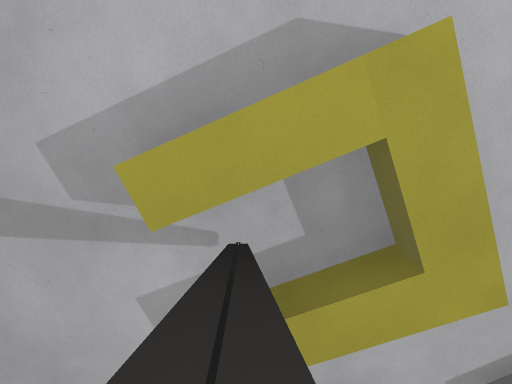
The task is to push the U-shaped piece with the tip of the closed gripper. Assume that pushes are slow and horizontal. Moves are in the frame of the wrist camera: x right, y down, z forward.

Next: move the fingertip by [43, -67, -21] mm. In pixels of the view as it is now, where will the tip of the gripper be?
[358, 72]

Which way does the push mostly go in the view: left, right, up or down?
up

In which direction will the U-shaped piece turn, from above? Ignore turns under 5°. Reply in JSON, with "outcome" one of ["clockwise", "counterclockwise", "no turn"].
{"outcome": "clockwise"}

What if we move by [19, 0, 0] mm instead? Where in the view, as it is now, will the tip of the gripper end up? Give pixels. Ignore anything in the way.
[282, 249]

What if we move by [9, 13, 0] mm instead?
[259, 279]

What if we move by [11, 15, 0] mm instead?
[264, 283]
